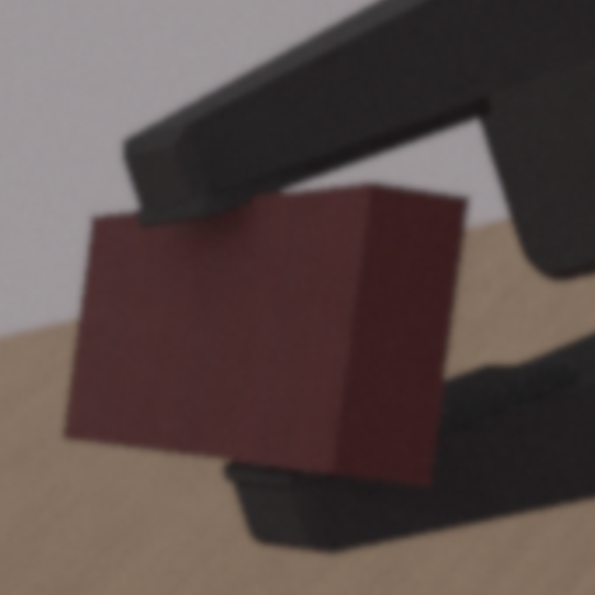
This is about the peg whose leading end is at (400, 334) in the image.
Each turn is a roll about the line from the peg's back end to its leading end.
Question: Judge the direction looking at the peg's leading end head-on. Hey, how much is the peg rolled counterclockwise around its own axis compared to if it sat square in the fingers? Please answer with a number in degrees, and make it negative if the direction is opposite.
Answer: -27

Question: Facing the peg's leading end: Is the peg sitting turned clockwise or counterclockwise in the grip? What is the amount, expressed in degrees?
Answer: clockwise, 27°

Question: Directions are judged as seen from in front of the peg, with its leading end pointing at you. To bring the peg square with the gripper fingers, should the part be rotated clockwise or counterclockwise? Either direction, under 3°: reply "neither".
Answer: counterclockwise
